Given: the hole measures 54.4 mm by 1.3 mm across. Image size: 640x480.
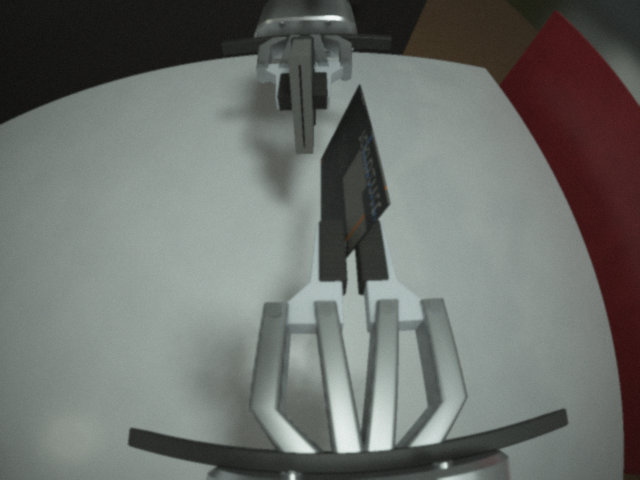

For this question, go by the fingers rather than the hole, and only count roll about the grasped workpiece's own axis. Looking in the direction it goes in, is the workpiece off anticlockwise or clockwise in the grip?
clockwise
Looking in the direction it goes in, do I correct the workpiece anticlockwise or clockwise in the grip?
anticlockwise
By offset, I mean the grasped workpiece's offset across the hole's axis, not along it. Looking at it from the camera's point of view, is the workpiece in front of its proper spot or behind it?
behind
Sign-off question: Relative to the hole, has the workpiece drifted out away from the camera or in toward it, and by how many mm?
Out away from the camera, 6.1 mm
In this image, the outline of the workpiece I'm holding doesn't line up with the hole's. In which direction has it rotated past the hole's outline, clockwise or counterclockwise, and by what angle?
Clockwise, 22°.
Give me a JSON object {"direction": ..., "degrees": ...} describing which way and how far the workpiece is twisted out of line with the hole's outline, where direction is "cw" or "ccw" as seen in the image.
{"direction": "cw", "degrees": 22}
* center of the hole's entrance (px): x=302, y=109
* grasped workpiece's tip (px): x=338, y=124
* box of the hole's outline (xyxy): [298, 66, 305, 146]
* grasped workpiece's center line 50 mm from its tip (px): x=344, y=184
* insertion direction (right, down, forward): [-0.01, -0.79, 0.61]
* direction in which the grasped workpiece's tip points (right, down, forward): [0.00, -0.79, 0.61]
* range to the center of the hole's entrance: 17.6 cm
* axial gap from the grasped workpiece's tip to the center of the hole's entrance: 0.0081 m
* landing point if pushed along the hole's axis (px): x=338, y=117
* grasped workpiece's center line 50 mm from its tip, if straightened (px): x=345, y=184
